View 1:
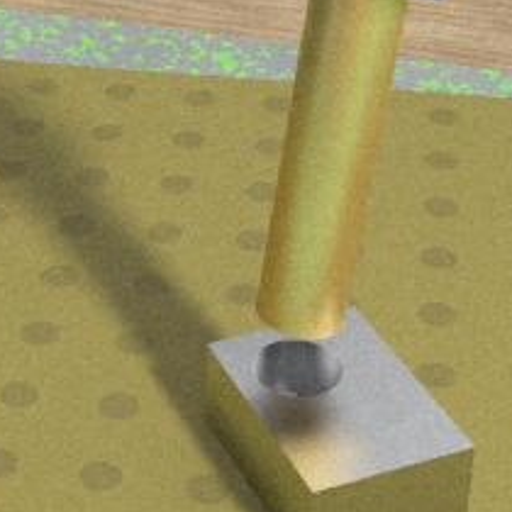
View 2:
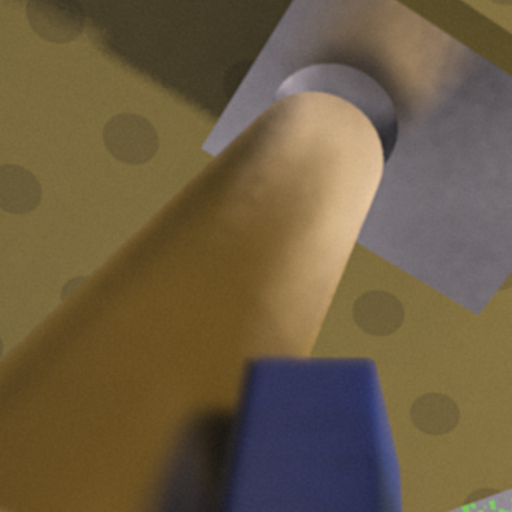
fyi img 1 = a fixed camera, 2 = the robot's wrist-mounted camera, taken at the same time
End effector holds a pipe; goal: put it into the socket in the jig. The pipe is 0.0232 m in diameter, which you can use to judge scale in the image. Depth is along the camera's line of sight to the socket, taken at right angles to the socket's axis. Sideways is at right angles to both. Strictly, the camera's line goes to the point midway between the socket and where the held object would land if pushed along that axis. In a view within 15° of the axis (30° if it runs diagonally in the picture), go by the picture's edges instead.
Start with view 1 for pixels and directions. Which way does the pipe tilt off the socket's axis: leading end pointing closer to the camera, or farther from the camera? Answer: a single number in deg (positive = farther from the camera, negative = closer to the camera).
-6
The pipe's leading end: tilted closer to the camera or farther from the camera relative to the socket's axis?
Closer
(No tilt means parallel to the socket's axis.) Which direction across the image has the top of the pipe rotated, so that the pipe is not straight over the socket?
Right
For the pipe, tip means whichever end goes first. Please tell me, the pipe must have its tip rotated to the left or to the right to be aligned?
To the right.
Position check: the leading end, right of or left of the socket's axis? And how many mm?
0 mm
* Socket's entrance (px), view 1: [297, 367]
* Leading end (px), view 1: [300, 314]
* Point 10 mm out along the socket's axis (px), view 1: [298, 337]
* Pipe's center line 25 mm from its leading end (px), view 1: [315, 231]
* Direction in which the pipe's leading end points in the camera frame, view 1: [-0.08, 0.90, 0.42]
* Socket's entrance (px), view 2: [333, 125]
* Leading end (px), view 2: [314, 159]
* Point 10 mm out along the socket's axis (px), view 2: [322, 144]
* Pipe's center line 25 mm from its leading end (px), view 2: [288, 197]
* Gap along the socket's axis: 18 mm
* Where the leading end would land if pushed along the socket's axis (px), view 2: [333, 124]
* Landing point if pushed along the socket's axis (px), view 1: [297, 367]
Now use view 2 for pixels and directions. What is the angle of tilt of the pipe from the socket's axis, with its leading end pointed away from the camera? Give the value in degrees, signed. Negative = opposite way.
8
